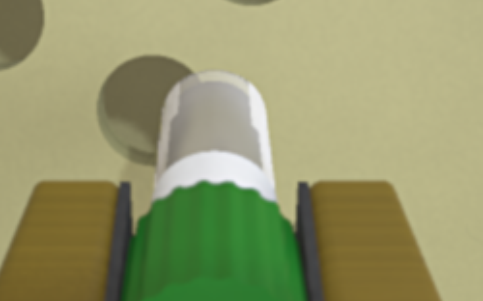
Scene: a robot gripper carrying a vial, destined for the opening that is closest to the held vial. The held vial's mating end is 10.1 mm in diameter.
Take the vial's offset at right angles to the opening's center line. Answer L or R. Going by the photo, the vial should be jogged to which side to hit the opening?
L
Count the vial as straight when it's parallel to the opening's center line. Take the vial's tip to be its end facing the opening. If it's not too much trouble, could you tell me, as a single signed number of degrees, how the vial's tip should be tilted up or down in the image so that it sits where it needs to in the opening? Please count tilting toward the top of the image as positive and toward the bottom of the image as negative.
-10°
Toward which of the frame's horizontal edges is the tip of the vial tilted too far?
Toward the top edge
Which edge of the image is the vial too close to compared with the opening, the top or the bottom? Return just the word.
top
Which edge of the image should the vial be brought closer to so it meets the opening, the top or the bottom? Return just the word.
bottom
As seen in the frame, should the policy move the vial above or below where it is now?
Below
